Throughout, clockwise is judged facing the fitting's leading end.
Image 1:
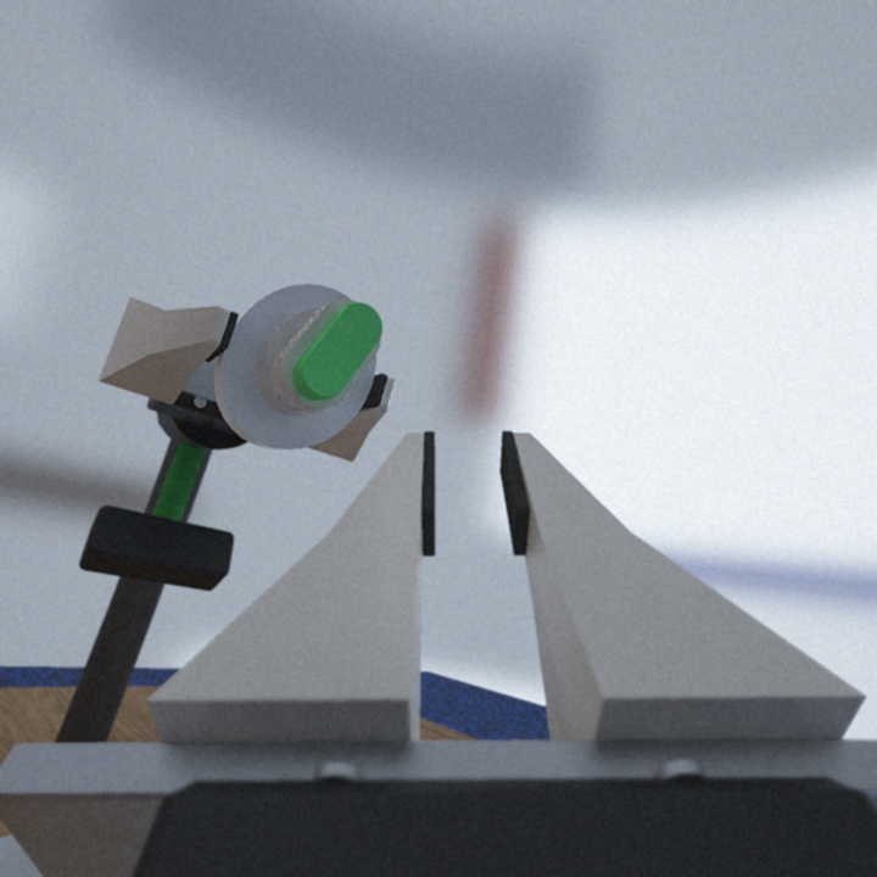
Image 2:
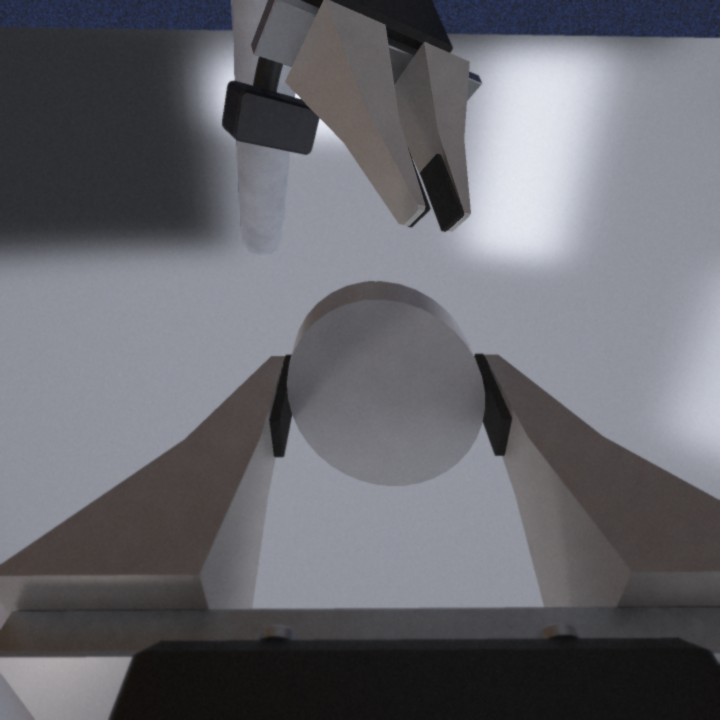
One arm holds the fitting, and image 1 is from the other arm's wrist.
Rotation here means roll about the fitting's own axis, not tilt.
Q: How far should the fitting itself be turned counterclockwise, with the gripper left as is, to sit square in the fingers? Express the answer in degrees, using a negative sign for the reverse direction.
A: 20
